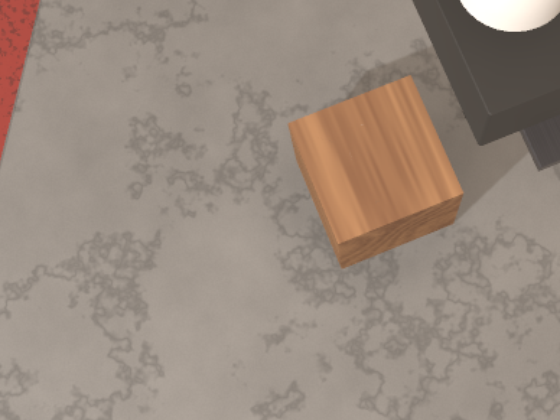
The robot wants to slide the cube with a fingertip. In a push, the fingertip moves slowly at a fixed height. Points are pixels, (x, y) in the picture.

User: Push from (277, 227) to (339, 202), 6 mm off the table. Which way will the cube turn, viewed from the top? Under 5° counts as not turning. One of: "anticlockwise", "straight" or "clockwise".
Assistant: straight
